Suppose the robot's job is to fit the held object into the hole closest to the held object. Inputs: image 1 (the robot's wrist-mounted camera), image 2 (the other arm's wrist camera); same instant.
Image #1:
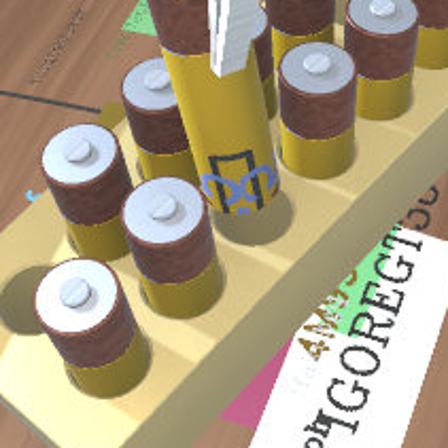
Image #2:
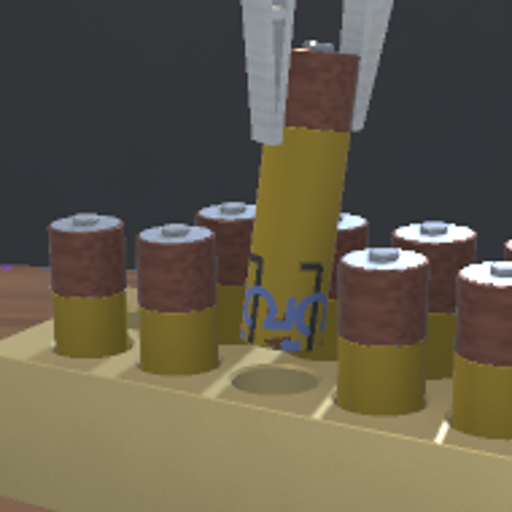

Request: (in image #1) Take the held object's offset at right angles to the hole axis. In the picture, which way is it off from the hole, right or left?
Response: left
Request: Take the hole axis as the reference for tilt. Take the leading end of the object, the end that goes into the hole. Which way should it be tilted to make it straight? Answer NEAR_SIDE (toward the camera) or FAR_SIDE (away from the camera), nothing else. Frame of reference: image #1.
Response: FAR_SIDE
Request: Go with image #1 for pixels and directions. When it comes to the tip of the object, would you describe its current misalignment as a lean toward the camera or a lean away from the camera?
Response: Toward
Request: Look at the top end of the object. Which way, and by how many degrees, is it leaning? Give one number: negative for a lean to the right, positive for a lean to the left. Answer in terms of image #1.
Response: +4.5°
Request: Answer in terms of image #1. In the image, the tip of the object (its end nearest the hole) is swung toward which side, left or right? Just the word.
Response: right
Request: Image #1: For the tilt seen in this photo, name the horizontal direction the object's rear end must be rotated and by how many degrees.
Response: Right, 4.5°
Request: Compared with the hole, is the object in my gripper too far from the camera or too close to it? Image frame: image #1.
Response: It's too far from the camera.
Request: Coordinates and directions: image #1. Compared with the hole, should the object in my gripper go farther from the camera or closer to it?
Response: It should go closer to the camera.
